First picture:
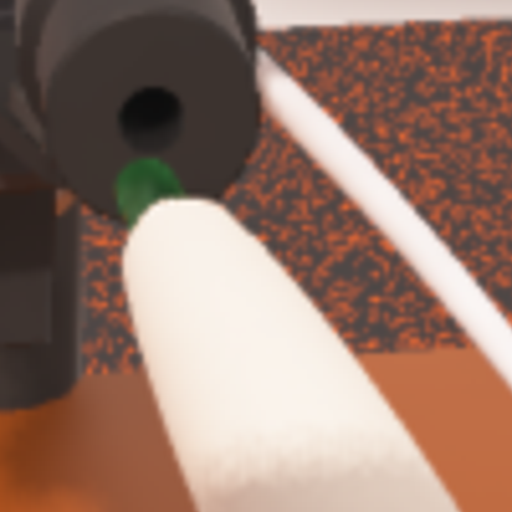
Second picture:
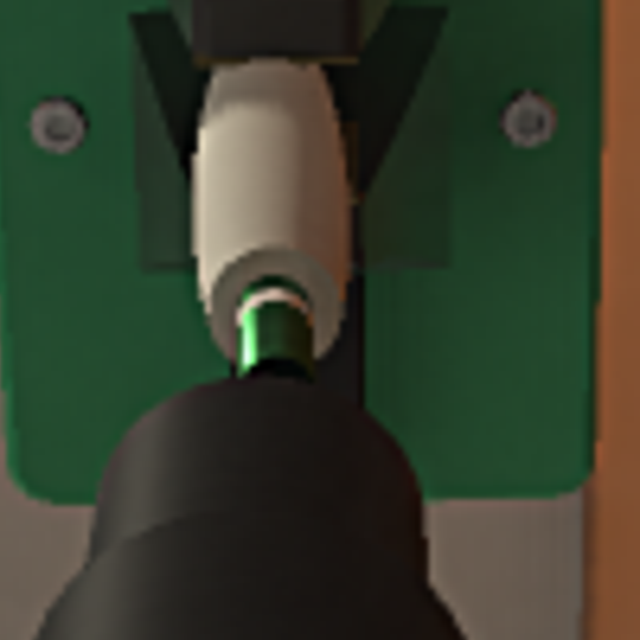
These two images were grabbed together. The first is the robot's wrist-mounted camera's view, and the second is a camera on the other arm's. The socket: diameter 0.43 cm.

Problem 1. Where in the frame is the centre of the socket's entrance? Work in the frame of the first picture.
(151, 120)

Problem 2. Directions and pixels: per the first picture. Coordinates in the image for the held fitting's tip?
(144, 187)

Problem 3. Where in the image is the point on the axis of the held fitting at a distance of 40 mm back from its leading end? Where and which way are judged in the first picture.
(306, 486)

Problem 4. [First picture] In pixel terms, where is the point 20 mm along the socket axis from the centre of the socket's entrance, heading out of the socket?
(174, 235)

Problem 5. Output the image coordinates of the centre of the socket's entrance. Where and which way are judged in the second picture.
(260, 520)

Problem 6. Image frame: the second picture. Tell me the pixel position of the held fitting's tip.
(276, 390)

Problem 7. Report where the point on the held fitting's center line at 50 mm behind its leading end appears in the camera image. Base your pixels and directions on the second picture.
(269, 142)

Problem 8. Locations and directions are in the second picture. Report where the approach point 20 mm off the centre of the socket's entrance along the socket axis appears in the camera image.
(270, 332)

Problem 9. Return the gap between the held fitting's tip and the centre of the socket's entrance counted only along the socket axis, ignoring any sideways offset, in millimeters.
10.9 mm

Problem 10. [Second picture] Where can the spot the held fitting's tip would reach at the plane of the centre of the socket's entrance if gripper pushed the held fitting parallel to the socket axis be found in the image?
(272, 498)

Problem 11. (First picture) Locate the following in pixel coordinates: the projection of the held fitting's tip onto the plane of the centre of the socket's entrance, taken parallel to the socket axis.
(134, 128)

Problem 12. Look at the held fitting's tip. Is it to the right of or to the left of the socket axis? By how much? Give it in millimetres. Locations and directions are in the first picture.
left, 1.2 mm

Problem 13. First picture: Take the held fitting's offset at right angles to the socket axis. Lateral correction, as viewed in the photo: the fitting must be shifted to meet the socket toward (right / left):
Right

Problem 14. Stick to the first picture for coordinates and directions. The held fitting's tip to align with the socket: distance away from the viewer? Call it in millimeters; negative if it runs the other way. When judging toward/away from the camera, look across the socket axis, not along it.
-0.3

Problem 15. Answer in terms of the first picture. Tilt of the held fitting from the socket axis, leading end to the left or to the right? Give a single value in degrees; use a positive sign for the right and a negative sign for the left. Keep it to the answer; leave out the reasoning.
-6.5

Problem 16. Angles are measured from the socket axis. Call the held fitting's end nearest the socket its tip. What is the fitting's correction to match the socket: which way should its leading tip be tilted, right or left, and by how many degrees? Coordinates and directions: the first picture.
Right, 6.5 degrees
